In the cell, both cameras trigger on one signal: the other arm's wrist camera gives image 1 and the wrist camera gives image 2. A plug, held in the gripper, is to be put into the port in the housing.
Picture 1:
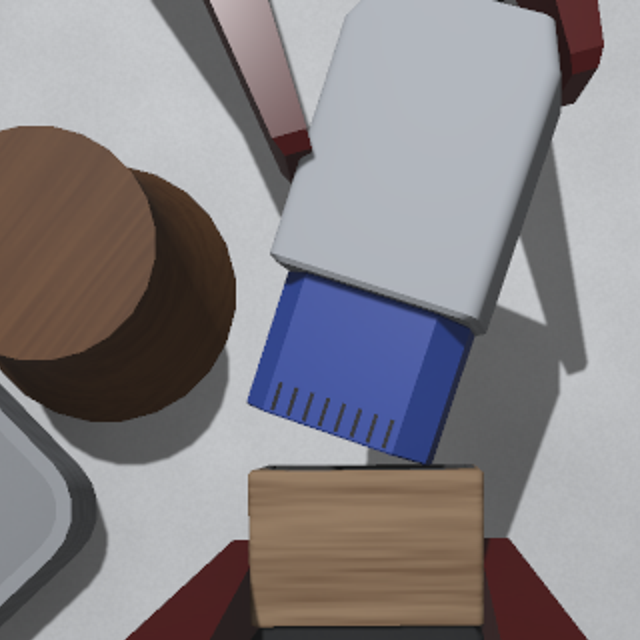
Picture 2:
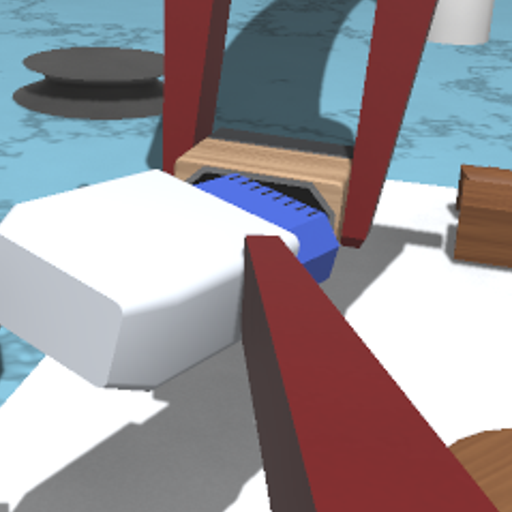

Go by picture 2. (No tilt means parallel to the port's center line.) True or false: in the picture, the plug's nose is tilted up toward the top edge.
False
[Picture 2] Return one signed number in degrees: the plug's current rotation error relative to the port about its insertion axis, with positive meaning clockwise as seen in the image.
10
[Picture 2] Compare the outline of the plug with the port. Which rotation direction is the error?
Clockwise
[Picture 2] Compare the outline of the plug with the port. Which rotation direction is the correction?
Counterclockwise
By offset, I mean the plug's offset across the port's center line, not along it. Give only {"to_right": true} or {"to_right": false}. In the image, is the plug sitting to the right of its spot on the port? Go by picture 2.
{"to_right": true}
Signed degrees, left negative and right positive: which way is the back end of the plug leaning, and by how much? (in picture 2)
-19°
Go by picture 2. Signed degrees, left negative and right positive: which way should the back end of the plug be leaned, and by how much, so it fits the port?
+19°
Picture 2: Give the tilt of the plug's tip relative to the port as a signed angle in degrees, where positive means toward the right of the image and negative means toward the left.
+19°
